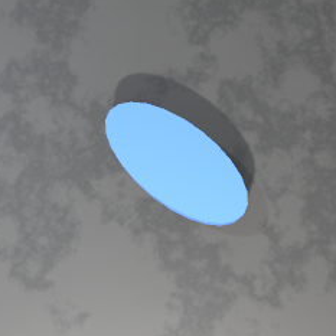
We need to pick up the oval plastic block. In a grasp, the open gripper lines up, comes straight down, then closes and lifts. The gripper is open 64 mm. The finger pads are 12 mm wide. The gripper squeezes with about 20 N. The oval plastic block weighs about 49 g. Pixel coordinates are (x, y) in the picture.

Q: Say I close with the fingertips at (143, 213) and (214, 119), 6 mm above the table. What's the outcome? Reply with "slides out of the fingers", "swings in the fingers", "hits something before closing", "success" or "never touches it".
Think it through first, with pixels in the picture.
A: Way in: clear.
The fingers overlap it by 12 mm from their tips.
Width at the pads: 41 mm
Once gripped, the pads press on it head-on.
Weight: about 49 g
Center of mass: (176, 164), 2 mm horizontally from the middle of where it's gripped
The pads can hold that.
Answer: success
